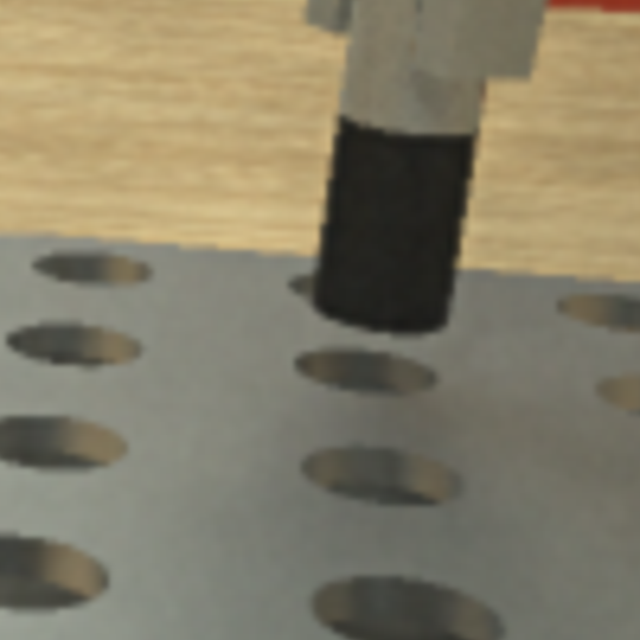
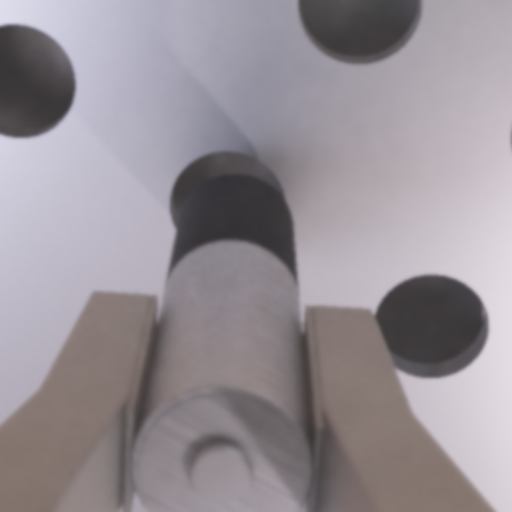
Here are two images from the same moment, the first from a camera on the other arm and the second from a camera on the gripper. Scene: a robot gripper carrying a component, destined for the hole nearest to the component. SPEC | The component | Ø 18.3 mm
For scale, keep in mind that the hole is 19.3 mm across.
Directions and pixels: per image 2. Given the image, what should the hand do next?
Swing the component's tail end 2° away from the viewer, pivoting on its tip. Shift the component 1.8 mm to the left. Then guide it straight in.
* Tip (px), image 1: (378, 314)
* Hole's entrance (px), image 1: (365, 370)
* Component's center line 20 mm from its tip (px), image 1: (400, 173)
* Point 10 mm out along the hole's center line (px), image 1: (371, 301)
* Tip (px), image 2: (235, 228)
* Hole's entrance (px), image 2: (227, 206)
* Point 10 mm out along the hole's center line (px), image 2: (223, 231)
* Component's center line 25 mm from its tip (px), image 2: (231, 297)
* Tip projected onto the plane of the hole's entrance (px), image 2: (238, 207)
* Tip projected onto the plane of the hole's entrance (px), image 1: (372, 375)
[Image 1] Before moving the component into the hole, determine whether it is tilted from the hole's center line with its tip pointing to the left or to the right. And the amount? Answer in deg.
Left, 3°
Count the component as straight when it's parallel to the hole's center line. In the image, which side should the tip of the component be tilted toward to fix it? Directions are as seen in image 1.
Right
